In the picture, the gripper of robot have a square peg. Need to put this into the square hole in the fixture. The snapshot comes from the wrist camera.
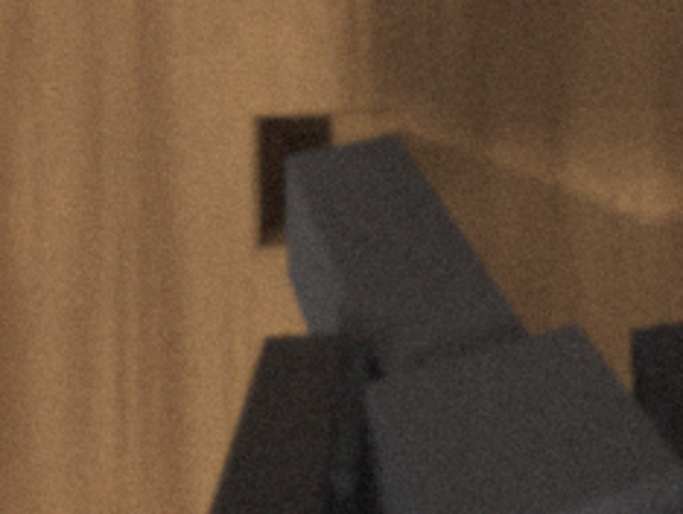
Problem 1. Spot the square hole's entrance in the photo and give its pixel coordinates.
(320, 183)
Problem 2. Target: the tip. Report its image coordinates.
(342, 203)
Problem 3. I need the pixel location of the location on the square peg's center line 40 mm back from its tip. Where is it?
(458, 431)
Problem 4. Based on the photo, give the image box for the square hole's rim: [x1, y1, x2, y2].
[257, 116, 384, 251]
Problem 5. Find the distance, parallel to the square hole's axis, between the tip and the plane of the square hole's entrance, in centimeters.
0.4 cm
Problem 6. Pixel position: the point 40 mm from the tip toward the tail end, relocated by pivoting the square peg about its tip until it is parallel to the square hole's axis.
(285, 458)
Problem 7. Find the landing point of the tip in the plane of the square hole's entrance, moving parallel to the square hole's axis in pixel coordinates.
(346, 185)
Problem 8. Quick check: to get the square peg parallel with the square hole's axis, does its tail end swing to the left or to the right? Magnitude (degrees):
Left, 20 degrees
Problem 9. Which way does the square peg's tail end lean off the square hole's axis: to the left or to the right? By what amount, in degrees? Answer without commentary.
Right, 20 degrees
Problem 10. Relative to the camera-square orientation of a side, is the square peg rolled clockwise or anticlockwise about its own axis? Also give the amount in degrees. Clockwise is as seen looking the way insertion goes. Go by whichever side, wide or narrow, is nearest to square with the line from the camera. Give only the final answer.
Clockwise, 25 degrees
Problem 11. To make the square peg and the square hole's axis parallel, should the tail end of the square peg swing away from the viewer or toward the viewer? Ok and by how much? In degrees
Away, 6 degrees
